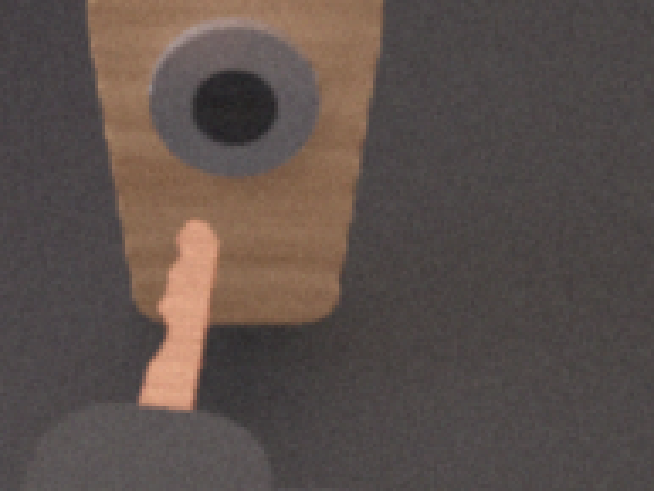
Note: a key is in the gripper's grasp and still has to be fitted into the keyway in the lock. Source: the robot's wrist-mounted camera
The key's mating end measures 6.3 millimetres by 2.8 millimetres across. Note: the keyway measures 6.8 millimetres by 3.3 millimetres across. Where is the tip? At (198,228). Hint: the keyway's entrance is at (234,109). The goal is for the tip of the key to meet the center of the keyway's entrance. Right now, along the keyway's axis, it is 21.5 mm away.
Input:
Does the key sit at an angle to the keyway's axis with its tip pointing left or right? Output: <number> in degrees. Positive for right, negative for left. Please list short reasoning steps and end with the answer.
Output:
Tip at (198,228)
30 mm back along its center line: (162,426)
If it were straight, that would be at (193,427)
The difference has a component of 31.2 px left
At about 8.52 px/mm, that's 31.2 / 8.52 = 3.7 mm
Its tail end leans asin(3.7 / 30) = 7° that way, so its tip points right
Final answer: +7

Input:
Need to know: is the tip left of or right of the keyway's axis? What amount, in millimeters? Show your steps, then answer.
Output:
Tip at (198,228), keyway at (234,109)
Gap along the axis ≈ 21.5 mm
Pushed straight in, it lands at (200,109)
Its miss has a component of 33.7 px left
Scale that way ≈ 7.13 px/mm
Offset = 33.7 / 7.13 = 4.7 mm
Final answer: 4.7 mm left

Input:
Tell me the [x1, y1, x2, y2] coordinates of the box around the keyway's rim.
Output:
[210, 98, 259, 119]

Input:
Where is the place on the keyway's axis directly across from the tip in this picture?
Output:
(234,228)
